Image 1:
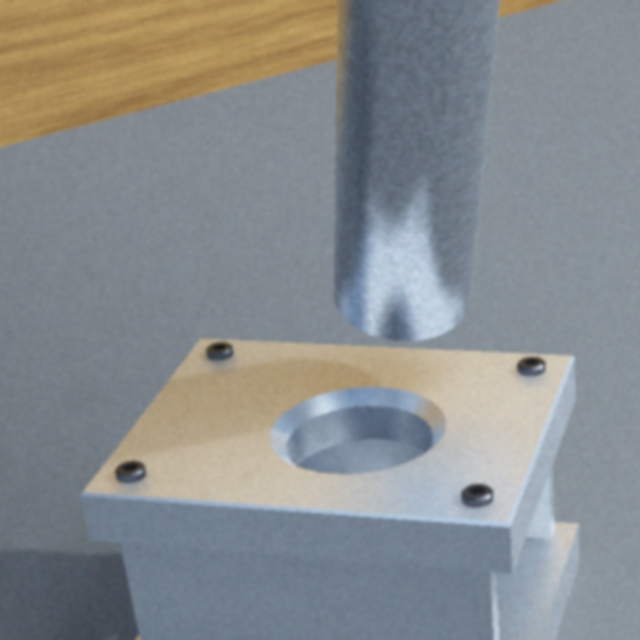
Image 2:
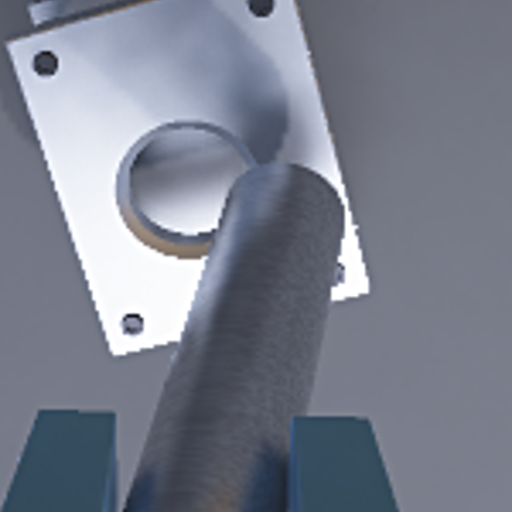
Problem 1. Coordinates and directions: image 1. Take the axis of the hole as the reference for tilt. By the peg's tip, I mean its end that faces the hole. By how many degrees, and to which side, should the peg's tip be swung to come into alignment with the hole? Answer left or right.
5.9 degrees, right
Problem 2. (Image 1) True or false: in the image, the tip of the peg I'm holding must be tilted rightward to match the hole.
True
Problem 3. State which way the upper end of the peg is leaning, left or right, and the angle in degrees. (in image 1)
Right, 5.9 degrees
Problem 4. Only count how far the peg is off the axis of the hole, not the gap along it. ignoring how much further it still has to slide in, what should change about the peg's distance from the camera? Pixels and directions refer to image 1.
make it closer
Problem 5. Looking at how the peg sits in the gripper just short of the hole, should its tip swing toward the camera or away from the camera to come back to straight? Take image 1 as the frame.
Its tip should swing 16.6° toward the camera.
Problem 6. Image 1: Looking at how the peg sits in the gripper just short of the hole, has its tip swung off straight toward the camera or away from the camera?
Its tip has swung 16.6° away from the camera.
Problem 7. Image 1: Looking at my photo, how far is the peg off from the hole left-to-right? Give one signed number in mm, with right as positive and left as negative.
+8.1 mm
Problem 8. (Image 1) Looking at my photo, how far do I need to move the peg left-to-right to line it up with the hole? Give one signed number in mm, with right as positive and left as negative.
-8.1 mm
